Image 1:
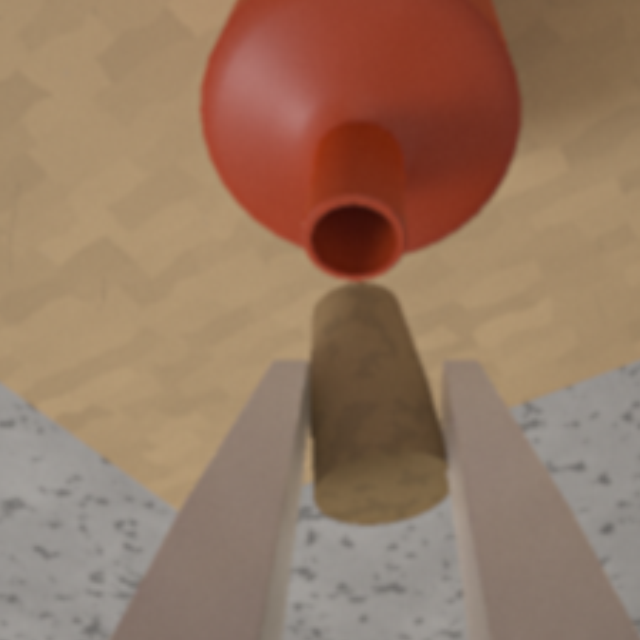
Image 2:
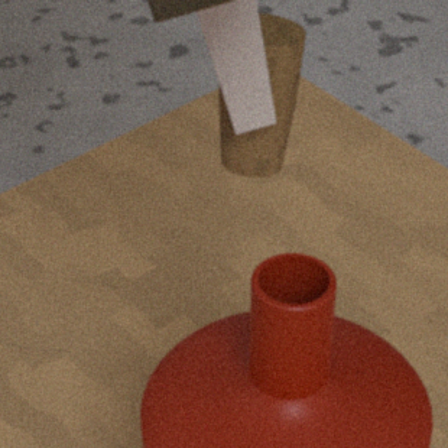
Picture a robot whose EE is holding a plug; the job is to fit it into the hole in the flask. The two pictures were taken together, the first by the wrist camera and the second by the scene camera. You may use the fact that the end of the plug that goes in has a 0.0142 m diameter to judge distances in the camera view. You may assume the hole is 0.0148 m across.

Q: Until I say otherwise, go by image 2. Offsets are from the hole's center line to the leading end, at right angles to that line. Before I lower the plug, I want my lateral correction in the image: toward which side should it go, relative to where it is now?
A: The right.
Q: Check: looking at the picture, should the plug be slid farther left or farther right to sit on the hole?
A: Farther right
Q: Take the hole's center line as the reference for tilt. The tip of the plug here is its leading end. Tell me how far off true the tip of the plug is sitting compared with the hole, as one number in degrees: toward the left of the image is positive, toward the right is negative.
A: 3°
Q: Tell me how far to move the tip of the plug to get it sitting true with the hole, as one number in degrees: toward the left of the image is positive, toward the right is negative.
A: -3°
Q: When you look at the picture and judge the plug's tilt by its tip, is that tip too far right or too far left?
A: The tip is too far left.
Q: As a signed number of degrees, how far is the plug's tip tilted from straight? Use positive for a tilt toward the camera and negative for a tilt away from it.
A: +9°
